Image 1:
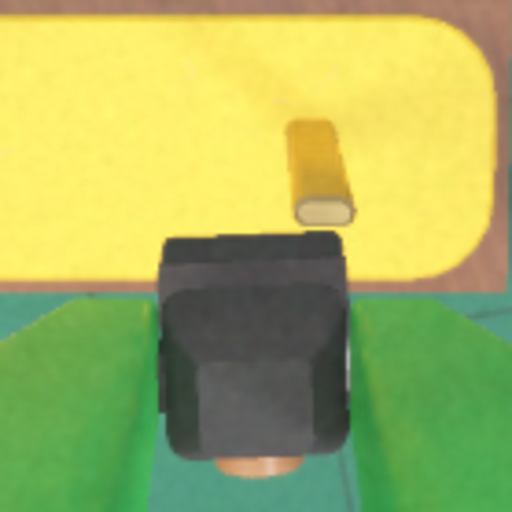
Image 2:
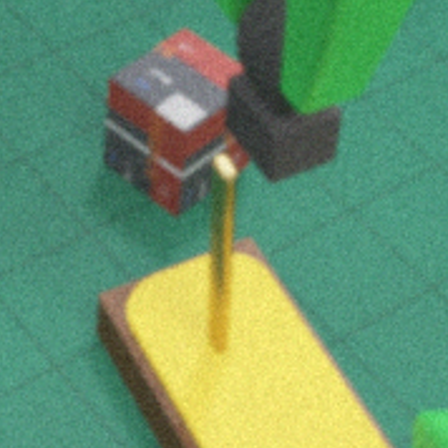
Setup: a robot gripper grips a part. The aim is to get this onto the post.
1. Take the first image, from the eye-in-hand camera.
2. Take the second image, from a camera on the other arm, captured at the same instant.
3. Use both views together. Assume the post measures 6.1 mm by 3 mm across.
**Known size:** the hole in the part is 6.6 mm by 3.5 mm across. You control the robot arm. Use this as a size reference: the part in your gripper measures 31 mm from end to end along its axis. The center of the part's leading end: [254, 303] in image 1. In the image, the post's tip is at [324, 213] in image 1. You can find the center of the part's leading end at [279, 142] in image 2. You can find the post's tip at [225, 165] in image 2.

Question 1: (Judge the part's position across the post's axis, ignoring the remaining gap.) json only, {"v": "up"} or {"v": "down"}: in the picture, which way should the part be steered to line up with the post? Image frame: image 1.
{"v": "up"}
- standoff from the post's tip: 0.90 cm
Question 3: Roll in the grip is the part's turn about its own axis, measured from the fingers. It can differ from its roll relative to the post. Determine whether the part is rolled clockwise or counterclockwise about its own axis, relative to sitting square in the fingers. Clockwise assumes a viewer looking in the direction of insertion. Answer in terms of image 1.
counterclockwise
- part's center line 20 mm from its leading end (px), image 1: [255, 366]
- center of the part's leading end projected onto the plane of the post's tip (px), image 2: [276, 177]
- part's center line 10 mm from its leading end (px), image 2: [284, 99]
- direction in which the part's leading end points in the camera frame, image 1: [0.00, -0.17, 0.99]
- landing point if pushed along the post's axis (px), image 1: [254, 281]
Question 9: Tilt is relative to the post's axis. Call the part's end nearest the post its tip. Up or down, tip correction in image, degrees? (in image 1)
Down 1.8°
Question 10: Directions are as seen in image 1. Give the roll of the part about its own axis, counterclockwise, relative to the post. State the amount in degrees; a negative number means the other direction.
+2.4
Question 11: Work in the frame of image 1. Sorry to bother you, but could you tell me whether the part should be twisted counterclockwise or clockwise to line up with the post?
Clockwise
